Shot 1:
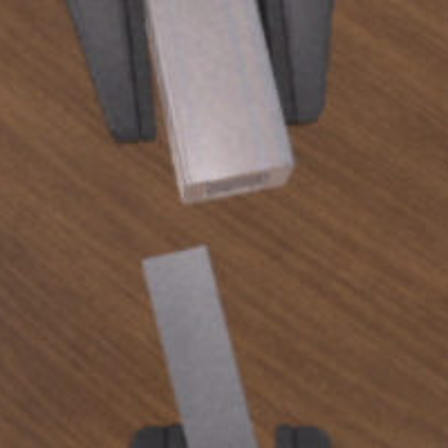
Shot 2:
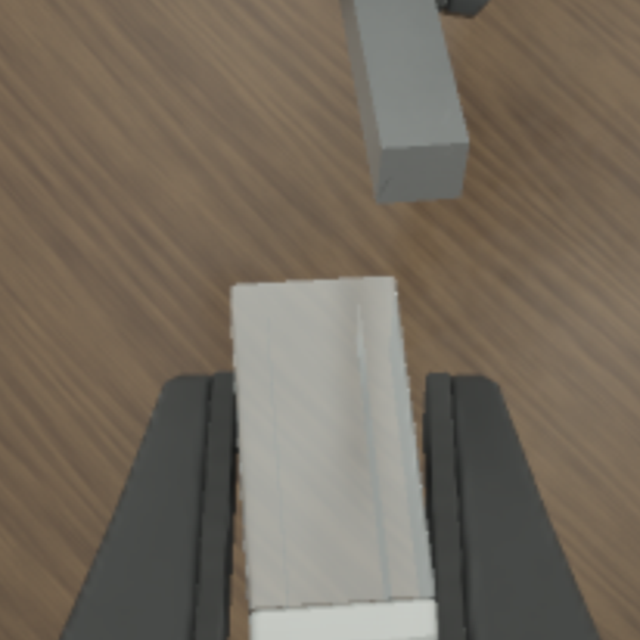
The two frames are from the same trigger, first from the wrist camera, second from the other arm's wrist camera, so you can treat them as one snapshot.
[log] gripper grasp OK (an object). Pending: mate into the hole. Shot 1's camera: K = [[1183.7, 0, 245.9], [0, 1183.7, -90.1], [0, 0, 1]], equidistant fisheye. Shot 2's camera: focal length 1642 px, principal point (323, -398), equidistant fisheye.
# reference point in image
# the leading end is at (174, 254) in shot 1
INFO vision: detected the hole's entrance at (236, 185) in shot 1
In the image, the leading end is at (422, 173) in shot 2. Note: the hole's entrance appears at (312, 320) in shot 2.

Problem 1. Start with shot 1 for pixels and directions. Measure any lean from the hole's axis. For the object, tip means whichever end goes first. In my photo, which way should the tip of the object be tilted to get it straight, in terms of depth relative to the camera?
Away from the camera
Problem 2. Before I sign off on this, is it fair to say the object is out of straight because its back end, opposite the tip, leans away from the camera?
Yes
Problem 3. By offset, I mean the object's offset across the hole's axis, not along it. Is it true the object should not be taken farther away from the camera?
No
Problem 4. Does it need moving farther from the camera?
Yes.
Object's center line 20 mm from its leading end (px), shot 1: (215, 421)
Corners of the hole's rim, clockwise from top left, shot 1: (208, 185), (269, 173), (263, 185), (205, 196)
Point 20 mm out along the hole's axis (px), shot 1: (271, 340)
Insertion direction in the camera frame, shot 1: [-0.21, -0.90, 0.39]
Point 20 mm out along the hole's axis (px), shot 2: (296, 136)
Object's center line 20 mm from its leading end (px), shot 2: (387, 11)
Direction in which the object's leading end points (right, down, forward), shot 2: [0.12, 0.50, -0.86]
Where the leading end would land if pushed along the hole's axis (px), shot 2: (434, 255)
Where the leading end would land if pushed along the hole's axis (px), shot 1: (159, 185)
